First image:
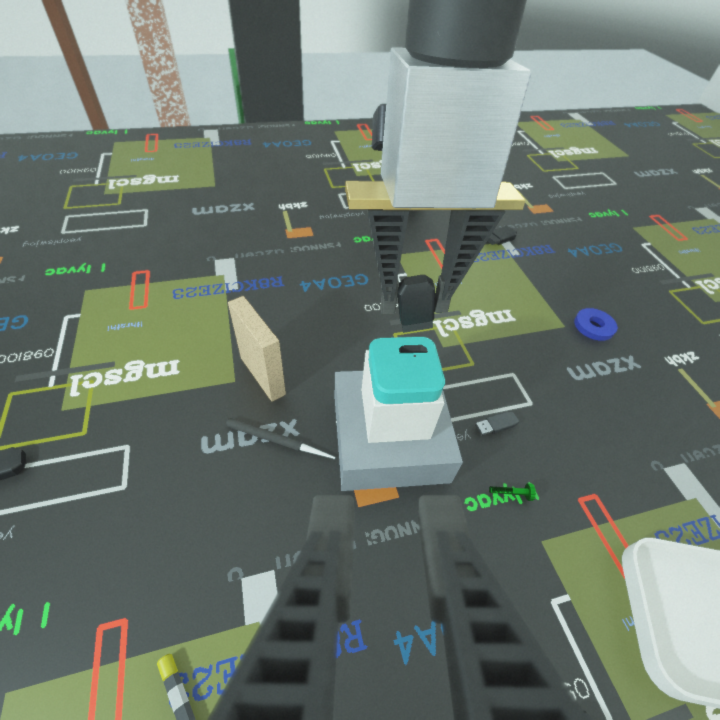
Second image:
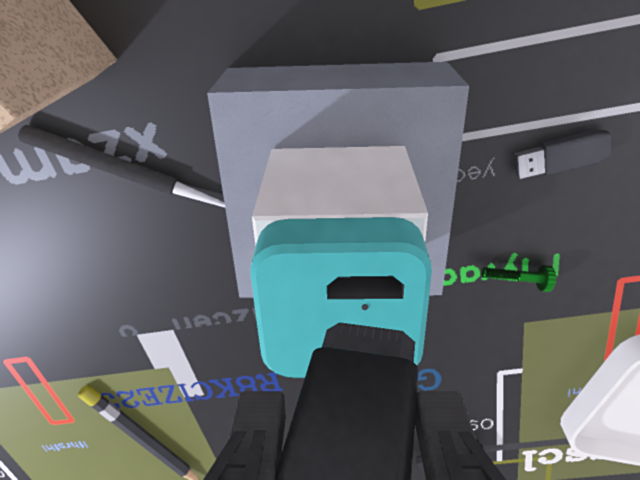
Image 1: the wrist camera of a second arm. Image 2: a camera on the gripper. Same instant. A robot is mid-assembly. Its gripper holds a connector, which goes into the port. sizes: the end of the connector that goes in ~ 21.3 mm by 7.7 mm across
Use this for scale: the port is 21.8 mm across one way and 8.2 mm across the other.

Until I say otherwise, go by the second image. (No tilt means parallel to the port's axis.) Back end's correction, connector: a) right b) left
a

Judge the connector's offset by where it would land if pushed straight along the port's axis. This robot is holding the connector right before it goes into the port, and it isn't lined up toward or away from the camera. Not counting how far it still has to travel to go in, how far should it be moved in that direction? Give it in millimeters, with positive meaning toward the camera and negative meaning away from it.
-2 mm

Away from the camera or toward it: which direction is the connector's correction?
Away from the camera.

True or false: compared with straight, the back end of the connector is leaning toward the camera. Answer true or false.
false
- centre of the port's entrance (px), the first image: (413, 349)
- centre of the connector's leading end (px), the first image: (417, 326)
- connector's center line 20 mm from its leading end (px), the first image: (416, 307)
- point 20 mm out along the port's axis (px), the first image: (417, 330)
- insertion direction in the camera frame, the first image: [-0.06, 0.63, 0.77]
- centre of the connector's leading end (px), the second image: (370, 337)
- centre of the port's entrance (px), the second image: (365, 287)
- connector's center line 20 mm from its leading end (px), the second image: (357, 407)
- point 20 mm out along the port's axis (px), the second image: (370, 338)
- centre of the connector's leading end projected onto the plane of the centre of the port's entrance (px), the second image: (365, 281)
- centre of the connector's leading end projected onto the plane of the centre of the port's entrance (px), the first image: (412, 346)
